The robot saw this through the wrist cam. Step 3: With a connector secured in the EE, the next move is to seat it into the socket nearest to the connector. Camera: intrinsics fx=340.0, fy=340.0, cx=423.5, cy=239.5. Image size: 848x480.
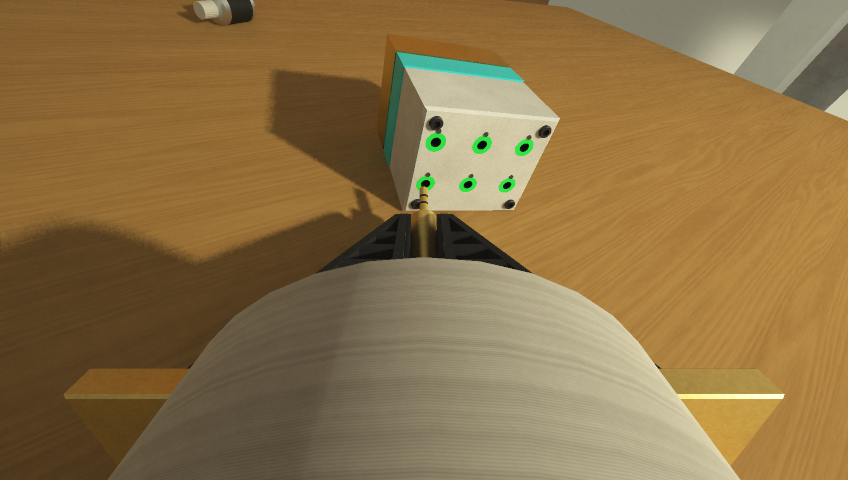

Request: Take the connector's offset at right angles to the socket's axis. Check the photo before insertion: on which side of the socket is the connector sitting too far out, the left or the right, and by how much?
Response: The left, 1.5 mm
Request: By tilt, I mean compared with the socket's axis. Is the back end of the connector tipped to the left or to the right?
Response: left
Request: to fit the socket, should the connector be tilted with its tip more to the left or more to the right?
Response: left
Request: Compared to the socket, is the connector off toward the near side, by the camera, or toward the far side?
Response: Toward the near side, 3.6 mm.
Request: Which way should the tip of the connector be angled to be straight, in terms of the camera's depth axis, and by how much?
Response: Away from the camera, 8°
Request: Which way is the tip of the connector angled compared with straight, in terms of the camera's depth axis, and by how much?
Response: Toward the camera, 8°
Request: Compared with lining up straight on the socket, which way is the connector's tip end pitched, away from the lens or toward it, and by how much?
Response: Toward the lens, 8°
